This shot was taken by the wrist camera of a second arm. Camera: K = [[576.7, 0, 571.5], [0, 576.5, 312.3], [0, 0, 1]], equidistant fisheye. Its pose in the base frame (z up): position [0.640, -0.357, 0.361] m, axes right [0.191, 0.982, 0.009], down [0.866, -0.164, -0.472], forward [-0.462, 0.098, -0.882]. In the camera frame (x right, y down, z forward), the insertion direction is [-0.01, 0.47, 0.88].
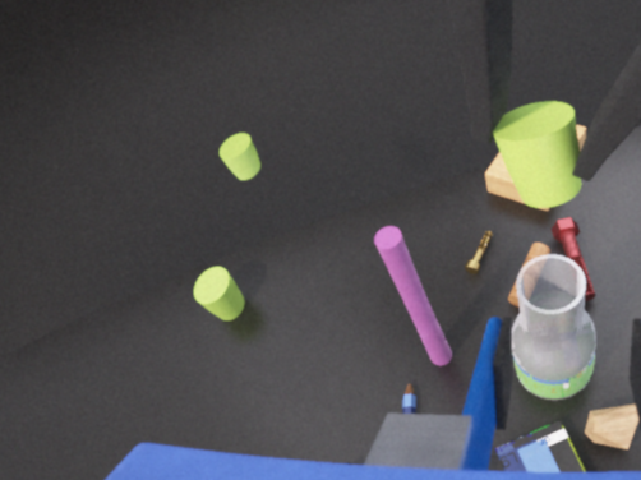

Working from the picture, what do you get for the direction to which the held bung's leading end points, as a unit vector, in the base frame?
[0.31, 0.14, -0.94]

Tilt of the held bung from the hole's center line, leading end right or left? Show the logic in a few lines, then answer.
Leading end at (551,189)
30 mm back along its center line: (535,130)
If it were straight, that would be at (549,141)
The difference has a component of 13.6 px left
At about 2.45 px/mm, that's 13.6 / 2.45 = 5.6 mm
Its back end leans asin(5.6 / 30) = 11° that way, so its leading end points right
Answer: right

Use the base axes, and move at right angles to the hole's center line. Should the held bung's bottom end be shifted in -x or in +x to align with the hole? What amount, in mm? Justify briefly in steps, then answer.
Move right ≈ -1.8 mm, along [0.14, 0.99, 0.00]
Move away from the camera ≈ -5.2 mm, along [-0.99, 0.14, 0.00]
x: -1.8 × 0.14 + -5.2 × -0.99 = 4.9 mm
Answer: +x, 4.9 mm

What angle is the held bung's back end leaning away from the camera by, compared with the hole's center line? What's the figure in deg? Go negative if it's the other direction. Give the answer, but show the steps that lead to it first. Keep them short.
Leading end at (551,189)
30 mm back along its center line: (535,130)
If it were straight, that would be at (549,141)
The difference has a component of 14.7 px away from the camera
At about 1.69 px/mm, that's 14.7 / 1.69 = 8.7 mm
Its back end leans asin(8.7 / 30) = 17° that way, so its leading end points towards the camera
Answer: +17

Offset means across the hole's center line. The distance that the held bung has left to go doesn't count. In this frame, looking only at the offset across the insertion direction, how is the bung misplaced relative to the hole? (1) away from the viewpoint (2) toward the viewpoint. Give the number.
1

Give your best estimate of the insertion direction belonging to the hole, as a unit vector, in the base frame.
[0.00, 0.00, -1.00]

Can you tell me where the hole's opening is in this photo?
(551,283)

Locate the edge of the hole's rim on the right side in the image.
(581,282)

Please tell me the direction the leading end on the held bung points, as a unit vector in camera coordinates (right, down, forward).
[0.19, 0.69, 0.70]

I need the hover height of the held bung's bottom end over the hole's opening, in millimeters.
72.0 mm

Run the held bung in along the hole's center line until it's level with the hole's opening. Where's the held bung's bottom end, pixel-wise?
(553,275)

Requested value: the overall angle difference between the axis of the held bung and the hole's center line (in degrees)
20°

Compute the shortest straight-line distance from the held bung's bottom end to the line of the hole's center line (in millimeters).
5.5 mm
